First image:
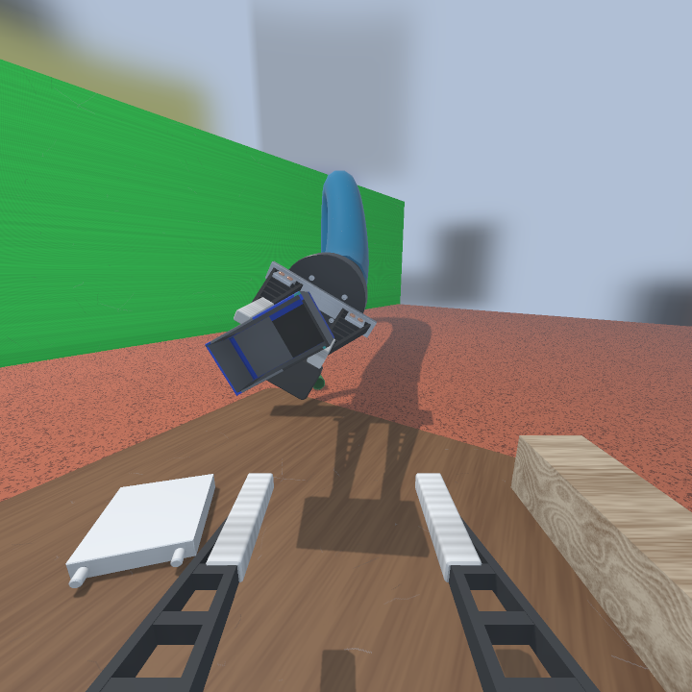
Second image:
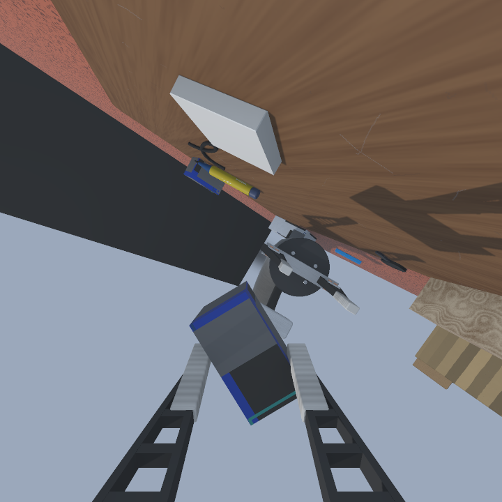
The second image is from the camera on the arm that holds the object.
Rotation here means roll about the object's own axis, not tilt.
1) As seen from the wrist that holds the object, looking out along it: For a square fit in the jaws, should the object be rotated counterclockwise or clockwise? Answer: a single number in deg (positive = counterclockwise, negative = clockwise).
-31
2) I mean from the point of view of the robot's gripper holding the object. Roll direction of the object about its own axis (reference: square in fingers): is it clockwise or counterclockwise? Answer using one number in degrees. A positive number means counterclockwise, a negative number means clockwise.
31
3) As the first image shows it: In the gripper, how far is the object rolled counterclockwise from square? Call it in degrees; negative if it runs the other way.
-31
